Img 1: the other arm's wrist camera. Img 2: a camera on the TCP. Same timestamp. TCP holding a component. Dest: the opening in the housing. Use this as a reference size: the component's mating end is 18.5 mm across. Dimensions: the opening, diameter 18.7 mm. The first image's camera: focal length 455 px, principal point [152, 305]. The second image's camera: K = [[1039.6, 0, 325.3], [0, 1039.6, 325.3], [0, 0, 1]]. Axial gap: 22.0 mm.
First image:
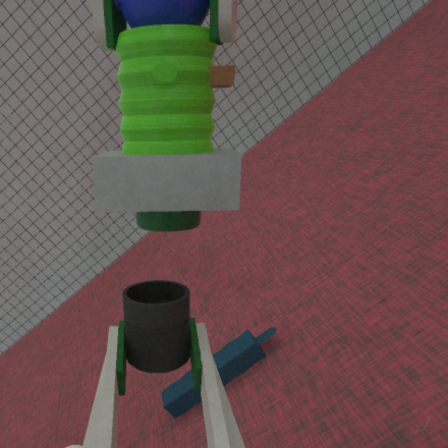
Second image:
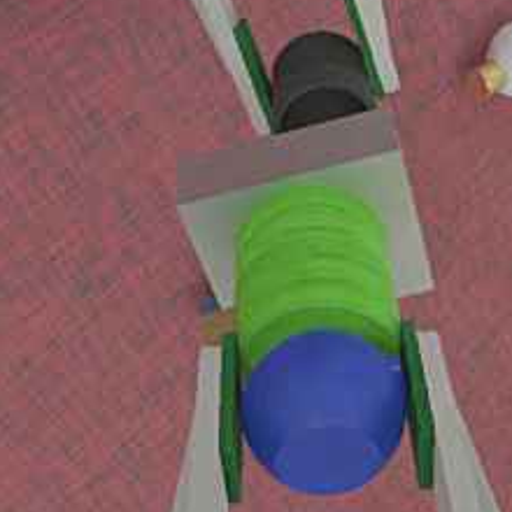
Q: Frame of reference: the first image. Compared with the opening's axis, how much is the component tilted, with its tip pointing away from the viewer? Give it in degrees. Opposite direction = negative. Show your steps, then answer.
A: If it were straight, the component would be seen about 76° from end-on
It's seen about 78° from end-on
Its tail end leans 78 - 76 = 2° away from the viewer, so its tip points toward the viewer
Answer: -2

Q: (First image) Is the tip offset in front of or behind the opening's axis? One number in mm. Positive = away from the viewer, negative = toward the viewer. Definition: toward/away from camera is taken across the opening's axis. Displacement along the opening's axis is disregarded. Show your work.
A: The first image: tip at [168, 225], opening at [155, 291]
The second image: tip at [305, 181], opening at [326, 130]
Let g be the gap along the axis, d the offset away from the first image's camera, and s the offset to the right in the first image
s ≈ 4.4 mm
In the first image it looks 19.1 mm out along the axis: 0.93 g + 0.37 d - 0.01 s = 19.1
In the second image it looks 8.6 mm out along the axis: 0.49 g + 0.85 d + 0.18 s = 8.6
Solving: g = 22.0 mm, d = -3.5 mm
Answer: -3.5

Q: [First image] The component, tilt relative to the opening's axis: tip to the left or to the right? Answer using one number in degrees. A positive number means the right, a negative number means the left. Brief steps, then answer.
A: Tip at [168, 225]
50 mm back along its center line: [165, 24]
If it were straight, that would be at [164, 23]
The difference has a component of 1.7 px to the right
At about 4.06 px/mm, that's 1.7 / 4.06 = 0.4 mm
Its tail end leans asin(0.4 / 50) = 0° that way
Answer: 0

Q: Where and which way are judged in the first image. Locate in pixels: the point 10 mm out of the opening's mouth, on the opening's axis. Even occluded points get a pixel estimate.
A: [154, 261]

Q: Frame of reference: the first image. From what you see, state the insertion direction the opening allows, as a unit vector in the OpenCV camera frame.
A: [0.03, 0.92, 0.40]

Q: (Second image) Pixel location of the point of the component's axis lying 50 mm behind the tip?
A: [321, 375]

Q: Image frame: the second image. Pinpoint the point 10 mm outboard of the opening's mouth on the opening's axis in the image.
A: [329, 156]

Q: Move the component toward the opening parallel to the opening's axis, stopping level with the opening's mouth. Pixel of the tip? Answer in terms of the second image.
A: [300, 122]

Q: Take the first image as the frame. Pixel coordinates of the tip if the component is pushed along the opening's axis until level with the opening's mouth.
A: [170, 295]

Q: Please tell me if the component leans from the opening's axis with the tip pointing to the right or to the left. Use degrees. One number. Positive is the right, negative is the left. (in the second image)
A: 0
